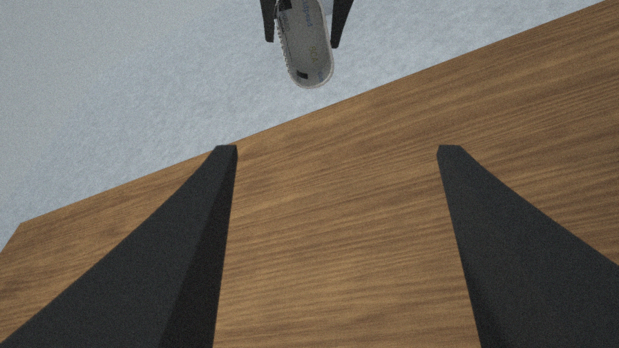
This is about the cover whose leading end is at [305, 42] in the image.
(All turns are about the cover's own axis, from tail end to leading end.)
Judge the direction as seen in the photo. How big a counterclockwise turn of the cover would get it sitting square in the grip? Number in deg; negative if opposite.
-19
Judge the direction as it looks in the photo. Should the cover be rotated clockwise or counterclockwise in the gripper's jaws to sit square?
clockwise
